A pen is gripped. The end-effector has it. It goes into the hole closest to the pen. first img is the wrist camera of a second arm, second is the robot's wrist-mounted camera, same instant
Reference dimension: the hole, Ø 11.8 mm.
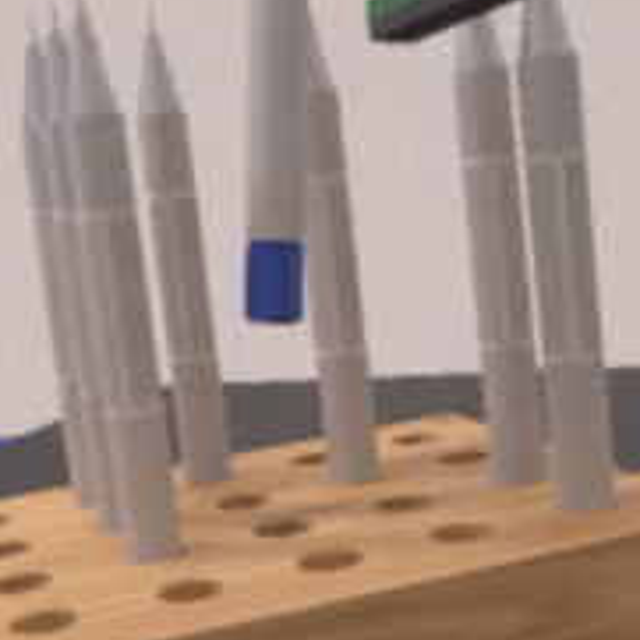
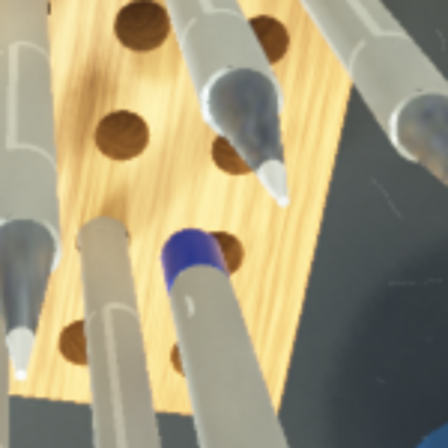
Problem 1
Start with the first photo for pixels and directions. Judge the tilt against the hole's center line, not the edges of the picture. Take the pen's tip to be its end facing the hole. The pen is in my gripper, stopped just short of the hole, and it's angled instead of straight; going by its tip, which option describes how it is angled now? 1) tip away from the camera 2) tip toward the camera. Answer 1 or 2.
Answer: 2
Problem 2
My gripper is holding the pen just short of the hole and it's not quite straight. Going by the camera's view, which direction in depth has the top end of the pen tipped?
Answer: Away from the camera
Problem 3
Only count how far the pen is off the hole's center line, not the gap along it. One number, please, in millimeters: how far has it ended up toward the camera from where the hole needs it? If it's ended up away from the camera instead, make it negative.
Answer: +7.8 mm
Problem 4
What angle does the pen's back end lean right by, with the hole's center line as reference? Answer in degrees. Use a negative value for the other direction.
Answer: 8
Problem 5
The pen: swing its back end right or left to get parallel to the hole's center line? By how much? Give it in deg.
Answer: 8 deg left
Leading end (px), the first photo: (273, 323)
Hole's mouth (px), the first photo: (282, 528)
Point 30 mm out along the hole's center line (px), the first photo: (263, 373)
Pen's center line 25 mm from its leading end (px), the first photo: (275, 183)
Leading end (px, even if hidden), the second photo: (190, 255)
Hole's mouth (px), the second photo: (122, 135)
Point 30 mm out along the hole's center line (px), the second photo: (136, 219)
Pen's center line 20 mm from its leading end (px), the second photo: (206, 314)
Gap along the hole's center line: 39.9 mm
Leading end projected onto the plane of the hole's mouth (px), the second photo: (161, 138)
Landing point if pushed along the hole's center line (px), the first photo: (300, 538)
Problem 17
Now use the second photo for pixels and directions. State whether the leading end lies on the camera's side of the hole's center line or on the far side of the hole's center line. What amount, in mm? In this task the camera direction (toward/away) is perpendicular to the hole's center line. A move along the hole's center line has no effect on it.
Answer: 2.4 mm to the far side
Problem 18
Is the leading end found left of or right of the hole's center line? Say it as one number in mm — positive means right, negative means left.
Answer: 8.0
